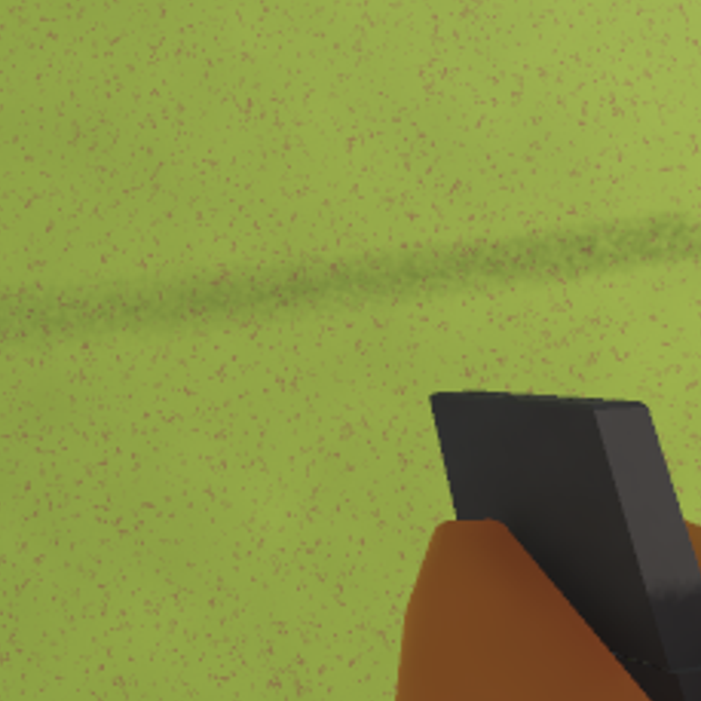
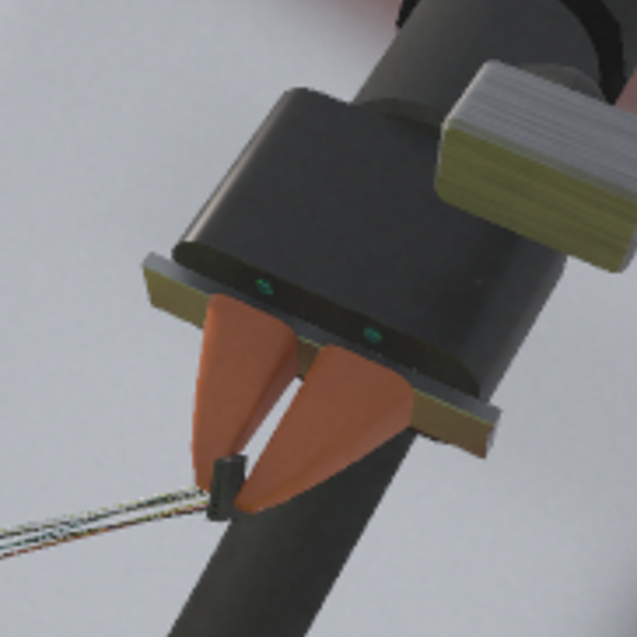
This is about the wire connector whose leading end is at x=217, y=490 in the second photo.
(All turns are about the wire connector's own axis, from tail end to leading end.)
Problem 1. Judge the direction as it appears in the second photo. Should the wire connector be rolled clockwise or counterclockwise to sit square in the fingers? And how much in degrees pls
15 degrees clockwise
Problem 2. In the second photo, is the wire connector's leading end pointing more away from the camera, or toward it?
toward
